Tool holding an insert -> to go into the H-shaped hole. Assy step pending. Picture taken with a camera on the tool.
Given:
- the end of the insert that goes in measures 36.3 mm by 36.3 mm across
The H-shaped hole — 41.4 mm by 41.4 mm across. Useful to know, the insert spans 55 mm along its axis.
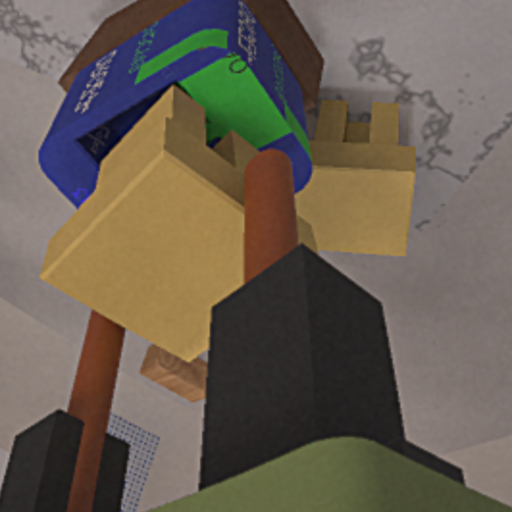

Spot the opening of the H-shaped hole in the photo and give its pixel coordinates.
(161, 158)
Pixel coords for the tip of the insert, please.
(180, 156)
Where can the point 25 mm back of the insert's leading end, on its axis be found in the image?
(179, 202)
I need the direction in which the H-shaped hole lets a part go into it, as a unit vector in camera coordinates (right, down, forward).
[0.06, -0.58, 0.82]
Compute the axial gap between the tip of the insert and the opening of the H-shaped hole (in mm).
4
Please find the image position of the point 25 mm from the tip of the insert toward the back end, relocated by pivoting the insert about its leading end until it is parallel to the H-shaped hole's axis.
(172, 206)
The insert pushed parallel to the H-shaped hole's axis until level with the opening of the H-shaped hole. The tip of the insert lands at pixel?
(181, 149)
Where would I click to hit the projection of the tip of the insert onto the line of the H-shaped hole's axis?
(160, 165)
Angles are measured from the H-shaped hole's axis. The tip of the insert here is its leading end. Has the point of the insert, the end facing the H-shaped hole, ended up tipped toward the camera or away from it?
Away from it
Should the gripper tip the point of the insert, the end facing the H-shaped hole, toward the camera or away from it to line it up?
Toward the camera
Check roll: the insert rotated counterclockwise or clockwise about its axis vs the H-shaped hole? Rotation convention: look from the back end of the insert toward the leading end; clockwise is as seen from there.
counterclockwise
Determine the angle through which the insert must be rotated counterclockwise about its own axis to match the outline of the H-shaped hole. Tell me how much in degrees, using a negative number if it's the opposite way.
-15
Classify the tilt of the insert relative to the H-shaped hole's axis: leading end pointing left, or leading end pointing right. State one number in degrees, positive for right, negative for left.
-4
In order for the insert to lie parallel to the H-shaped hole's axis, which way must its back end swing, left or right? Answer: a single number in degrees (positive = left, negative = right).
4
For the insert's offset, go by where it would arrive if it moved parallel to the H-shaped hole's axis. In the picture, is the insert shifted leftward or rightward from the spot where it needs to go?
It's shifted rightward.
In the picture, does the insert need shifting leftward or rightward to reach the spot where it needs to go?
It needs shifting leftward.
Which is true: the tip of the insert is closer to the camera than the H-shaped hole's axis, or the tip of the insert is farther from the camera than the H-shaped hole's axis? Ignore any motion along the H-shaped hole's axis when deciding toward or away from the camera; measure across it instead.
closer
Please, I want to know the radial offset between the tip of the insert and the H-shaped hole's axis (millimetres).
8
